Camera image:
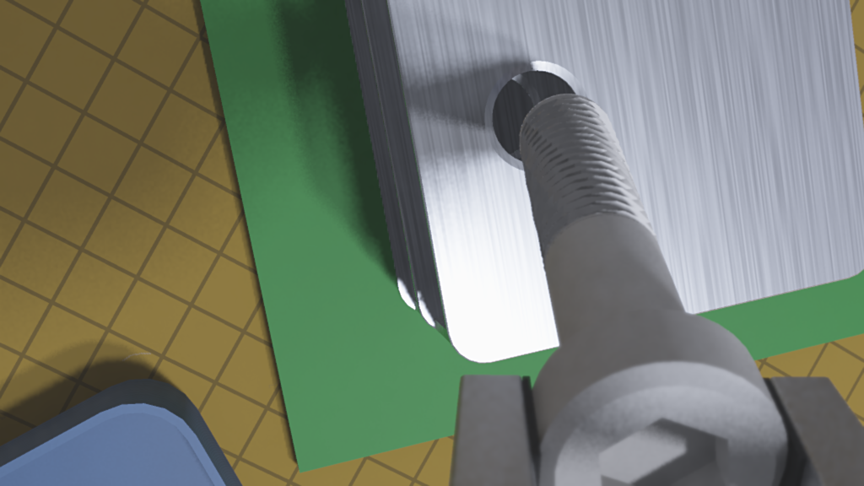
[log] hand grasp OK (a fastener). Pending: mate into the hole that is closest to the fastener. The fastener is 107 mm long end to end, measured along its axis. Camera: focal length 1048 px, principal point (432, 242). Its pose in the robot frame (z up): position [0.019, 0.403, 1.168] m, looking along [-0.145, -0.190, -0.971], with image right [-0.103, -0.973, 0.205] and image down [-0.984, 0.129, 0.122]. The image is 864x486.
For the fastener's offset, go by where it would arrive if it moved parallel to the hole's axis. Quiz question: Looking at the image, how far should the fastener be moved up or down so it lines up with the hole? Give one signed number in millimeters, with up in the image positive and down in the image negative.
+3.7 mm
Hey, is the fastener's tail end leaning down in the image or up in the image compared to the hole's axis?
Down
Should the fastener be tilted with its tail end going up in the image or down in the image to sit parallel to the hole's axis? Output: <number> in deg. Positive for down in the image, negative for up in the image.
-22.1
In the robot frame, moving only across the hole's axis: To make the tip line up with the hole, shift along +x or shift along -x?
+x
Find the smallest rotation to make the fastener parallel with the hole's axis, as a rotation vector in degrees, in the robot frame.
[13, 20, 0]
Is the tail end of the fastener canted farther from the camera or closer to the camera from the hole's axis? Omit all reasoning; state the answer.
Closer
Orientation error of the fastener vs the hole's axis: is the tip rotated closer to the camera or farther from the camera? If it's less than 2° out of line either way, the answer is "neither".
Farther
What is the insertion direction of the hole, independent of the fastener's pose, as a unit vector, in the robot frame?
[0.00, 0.00, -1.00]
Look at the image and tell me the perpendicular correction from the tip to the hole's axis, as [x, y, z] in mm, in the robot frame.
[3.6, -0.9, 0.0]
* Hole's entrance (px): (538, 117)
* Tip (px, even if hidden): (564, 135)
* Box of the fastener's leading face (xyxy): [521, 95, 607, 174]
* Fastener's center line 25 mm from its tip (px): (579, 186)
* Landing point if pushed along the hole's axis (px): (535, 133)
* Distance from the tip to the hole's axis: 3.7 mm
